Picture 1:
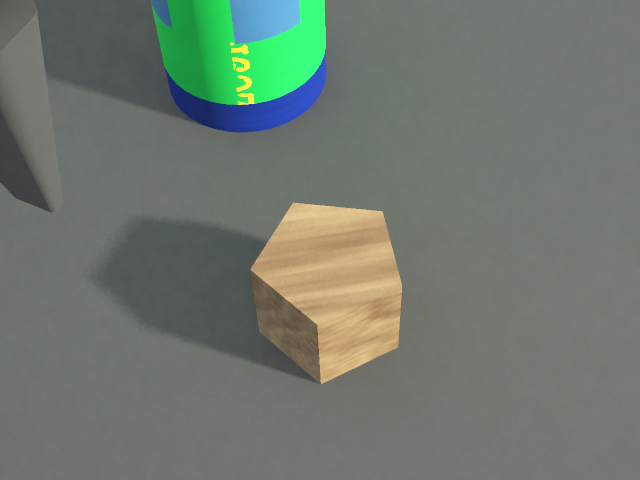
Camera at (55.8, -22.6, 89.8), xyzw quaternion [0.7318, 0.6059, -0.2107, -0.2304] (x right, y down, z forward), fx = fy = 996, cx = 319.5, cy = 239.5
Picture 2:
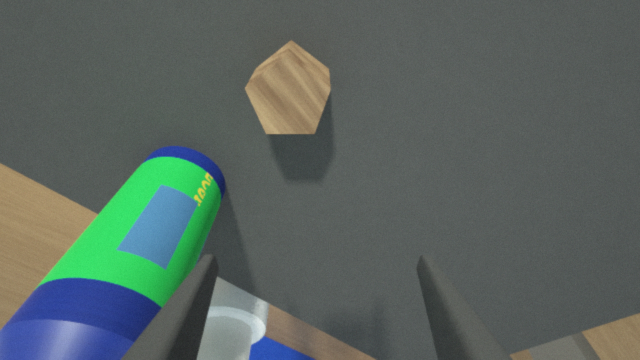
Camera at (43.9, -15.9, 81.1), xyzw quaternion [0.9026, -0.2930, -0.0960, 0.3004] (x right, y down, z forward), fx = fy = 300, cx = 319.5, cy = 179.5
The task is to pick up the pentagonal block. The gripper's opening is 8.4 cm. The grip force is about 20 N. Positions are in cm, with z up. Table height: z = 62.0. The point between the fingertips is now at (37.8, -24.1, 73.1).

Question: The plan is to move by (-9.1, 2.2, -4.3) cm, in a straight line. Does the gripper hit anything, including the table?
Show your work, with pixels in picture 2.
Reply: Path of the gripper's tip: (317, 261) to (173, 241)
Height above the table: 11.1 cm to 6.8 cm
After 3.3 cm, a finger hits the bottle at (123, 336).
Answer: Yes.
